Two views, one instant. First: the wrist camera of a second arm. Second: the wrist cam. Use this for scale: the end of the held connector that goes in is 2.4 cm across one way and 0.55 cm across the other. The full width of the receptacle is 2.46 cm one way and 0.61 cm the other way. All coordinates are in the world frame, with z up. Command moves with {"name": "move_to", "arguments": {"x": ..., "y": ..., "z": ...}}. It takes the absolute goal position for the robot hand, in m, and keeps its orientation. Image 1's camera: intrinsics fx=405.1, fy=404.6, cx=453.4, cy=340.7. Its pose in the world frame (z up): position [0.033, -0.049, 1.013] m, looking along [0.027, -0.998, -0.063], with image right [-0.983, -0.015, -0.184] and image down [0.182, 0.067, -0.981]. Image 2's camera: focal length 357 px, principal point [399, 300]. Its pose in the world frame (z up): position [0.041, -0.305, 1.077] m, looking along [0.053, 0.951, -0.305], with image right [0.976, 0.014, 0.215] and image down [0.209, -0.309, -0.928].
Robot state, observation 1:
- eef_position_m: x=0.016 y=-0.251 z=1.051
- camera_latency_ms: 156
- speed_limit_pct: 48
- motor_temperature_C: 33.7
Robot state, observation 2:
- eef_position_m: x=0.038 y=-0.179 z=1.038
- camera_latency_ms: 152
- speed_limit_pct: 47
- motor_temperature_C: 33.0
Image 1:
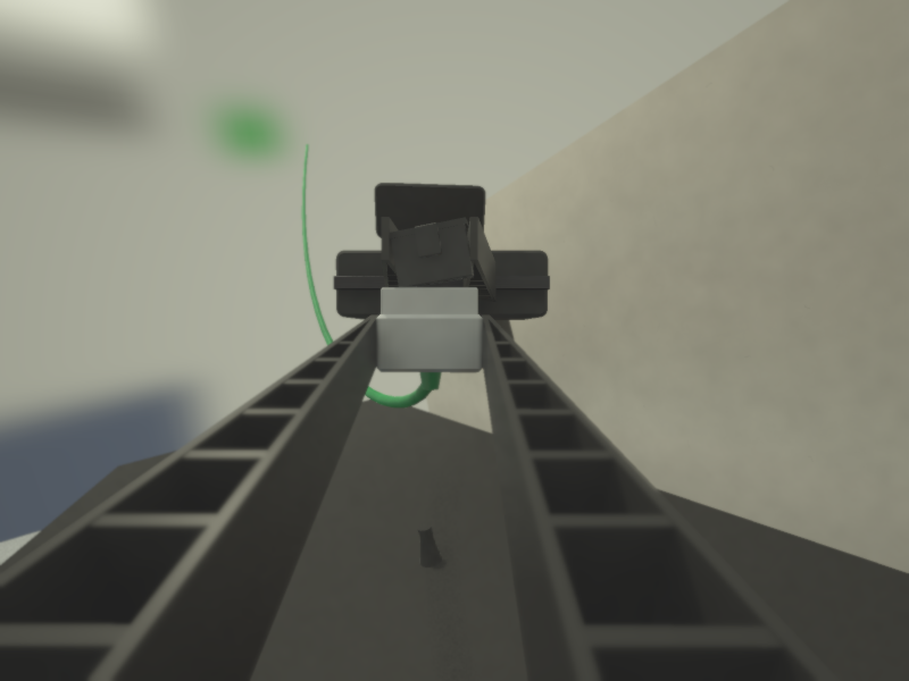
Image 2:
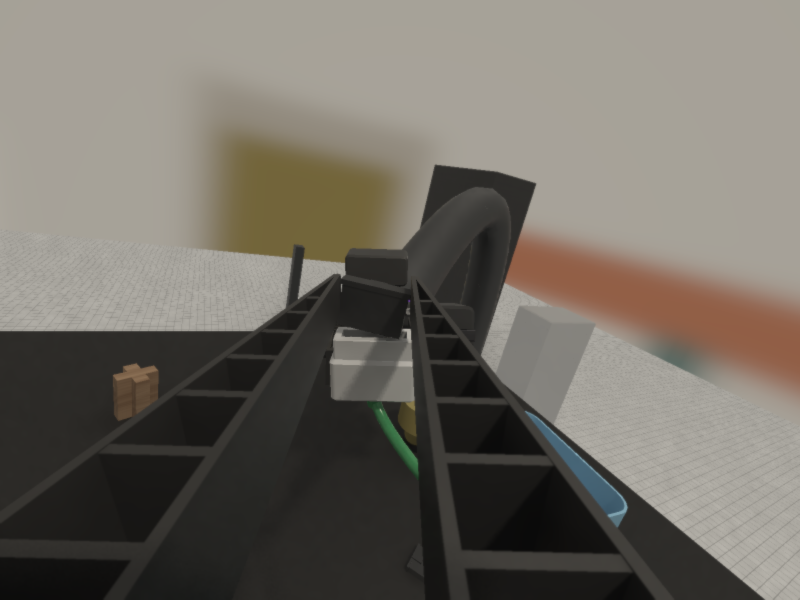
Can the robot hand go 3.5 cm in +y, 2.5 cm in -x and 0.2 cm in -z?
{"name": "move_to", "arguments": {"x": 0.013, "y": -0.144, "z": 1.036}}
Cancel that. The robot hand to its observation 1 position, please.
{"name": "move_to", "arguments": {"x": 0.016, "y": -0.251, "z": 1.051}}
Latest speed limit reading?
47%
